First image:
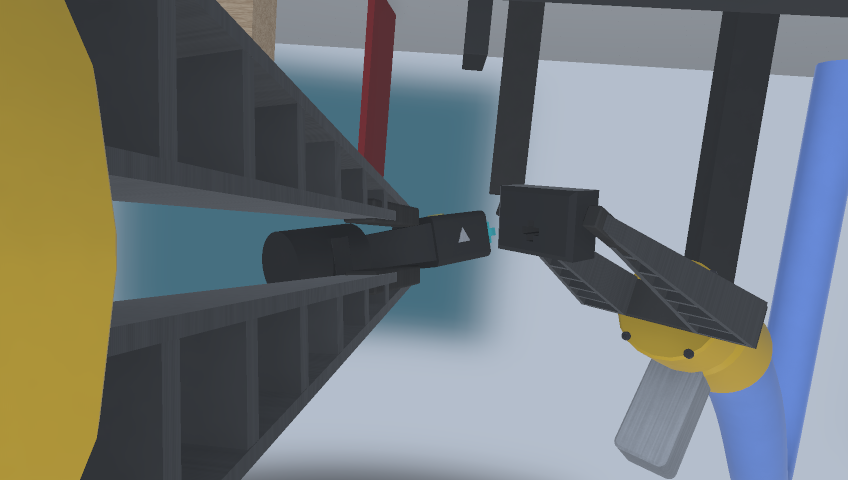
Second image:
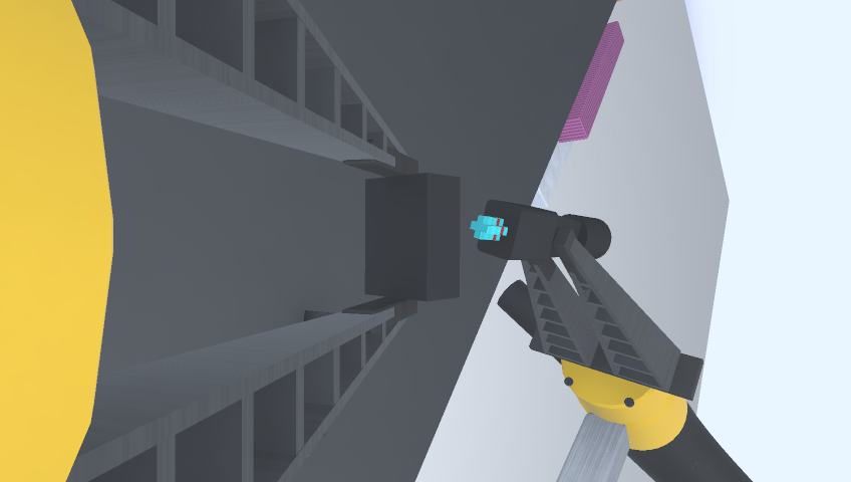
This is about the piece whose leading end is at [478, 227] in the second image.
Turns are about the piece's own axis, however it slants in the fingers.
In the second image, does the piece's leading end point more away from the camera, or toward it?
toward
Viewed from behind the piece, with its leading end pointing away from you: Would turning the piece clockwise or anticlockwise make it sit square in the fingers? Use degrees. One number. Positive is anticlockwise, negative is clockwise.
-5
